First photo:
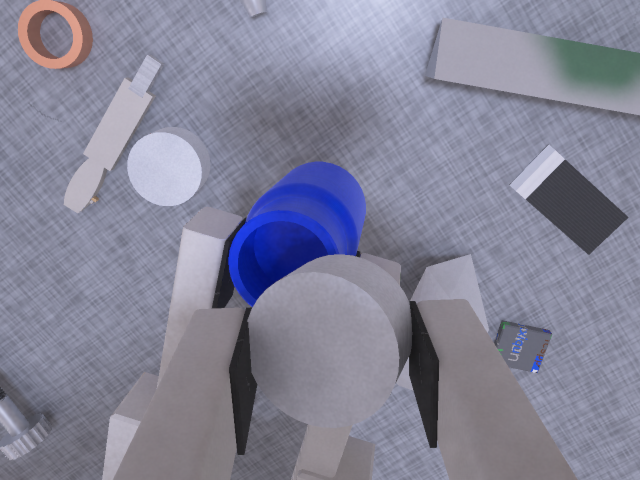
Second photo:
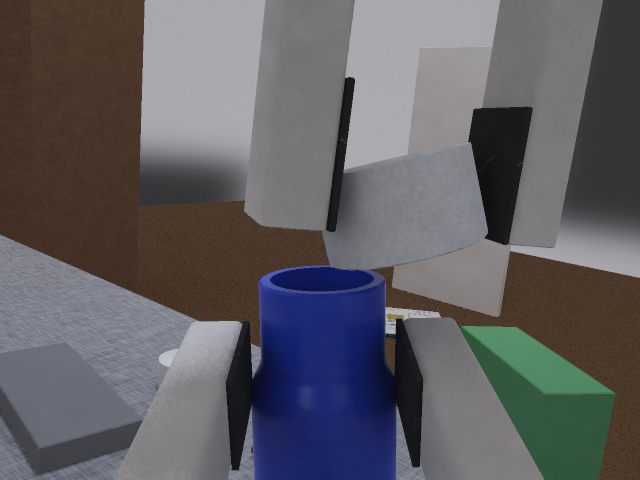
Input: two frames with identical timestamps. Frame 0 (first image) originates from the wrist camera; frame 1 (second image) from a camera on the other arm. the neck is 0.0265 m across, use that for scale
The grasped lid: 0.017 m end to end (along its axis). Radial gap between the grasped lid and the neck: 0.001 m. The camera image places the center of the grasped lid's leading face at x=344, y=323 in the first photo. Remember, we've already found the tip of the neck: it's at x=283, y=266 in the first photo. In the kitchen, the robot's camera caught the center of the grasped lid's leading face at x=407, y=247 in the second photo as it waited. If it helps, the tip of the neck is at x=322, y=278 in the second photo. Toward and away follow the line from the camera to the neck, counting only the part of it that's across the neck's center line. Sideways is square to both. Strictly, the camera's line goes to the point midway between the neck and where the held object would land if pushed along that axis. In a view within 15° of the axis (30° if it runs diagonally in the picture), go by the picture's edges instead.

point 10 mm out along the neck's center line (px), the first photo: x=274, y=281
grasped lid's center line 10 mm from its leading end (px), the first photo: x=330, y=338
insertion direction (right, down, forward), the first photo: [0.13, -0.27, 0.96]
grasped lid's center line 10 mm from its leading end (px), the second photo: x=396, y=198
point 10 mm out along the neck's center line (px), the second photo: x=321, y=230
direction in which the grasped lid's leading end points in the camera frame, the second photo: [0.23, 0.96, 0.13]
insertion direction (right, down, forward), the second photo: [0.02, 0.99, 0.17]
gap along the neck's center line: 7 mm
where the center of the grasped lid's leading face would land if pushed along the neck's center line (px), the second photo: x=406, y=283
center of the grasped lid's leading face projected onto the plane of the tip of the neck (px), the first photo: x=346, y=310

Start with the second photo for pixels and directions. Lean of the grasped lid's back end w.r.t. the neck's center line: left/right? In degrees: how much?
12° left

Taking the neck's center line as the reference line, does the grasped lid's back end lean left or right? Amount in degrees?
12° left

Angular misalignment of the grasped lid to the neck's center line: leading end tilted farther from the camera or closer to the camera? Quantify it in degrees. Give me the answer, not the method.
1° closer

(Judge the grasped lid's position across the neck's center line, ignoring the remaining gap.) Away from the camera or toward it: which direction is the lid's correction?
Away from the camera.

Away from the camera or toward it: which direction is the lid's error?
Toward the camera.

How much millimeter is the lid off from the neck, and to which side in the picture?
17 mm to the right

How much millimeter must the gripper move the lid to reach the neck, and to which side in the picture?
17 mm to the left

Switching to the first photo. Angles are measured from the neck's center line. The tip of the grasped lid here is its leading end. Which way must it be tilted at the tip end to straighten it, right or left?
left

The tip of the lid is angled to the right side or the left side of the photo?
It is angled to the right side.
